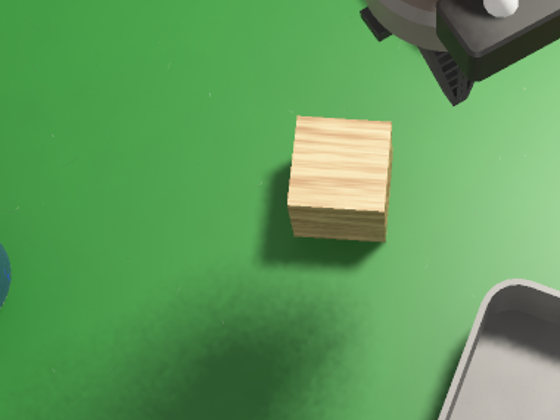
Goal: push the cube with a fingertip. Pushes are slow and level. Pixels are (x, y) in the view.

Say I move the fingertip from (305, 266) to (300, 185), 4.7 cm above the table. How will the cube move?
It slides, and turns clockwise by about 25° (seen from above).
